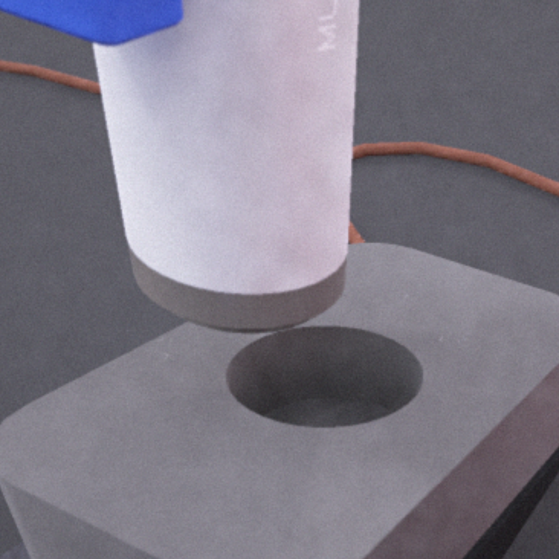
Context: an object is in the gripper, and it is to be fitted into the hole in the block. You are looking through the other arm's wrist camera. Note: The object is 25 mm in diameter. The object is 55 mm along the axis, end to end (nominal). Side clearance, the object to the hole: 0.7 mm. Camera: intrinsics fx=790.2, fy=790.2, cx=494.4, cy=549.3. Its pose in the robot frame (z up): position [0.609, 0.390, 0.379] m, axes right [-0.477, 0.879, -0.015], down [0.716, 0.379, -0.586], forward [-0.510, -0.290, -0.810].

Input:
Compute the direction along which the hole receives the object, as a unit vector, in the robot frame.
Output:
[0.22, 0.00, -0.98]

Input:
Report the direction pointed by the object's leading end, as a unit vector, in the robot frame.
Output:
[0.18, -0.12, -0.98]

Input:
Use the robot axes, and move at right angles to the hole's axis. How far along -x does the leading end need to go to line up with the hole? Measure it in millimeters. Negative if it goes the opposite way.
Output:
+4.7

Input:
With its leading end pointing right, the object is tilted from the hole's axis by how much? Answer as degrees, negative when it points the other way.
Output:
-4

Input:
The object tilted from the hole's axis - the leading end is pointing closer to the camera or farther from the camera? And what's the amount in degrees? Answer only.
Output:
farther, 6°

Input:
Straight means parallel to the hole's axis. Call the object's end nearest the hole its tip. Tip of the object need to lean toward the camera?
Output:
Yes

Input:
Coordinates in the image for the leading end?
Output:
(243, 284)

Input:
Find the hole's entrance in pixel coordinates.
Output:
(326, 372)

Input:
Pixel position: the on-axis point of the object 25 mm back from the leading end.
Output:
(230, 64)

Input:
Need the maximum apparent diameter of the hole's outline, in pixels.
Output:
197 px

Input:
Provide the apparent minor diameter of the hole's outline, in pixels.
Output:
101 px

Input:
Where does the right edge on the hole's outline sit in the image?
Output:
(422, 368)

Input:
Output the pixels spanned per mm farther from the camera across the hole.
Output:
3.9

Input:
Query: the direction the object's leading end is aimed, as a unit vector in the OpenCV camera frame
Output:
[-0.18, 0.65, 0.73]

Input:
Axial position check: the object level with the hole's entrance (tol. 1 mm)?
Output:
no

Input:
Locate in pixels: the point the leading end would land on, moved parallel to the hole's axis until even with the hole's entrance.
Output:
(254, 367)

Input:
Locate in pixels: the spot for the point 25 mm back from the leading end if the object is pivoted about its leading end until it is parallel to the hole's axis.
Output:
(213, 54)

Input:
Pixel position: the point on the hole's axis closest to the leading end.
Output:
(321, 289)
